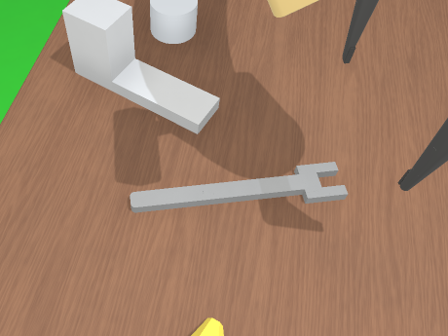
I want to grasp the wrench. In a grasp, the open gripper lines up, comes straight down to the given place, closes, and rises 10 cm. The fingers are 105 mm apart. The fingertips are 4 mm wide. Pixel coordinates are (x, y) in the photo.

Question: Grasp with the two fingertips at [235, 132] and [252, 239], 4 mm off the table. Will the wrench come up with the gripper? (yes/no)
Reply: yes
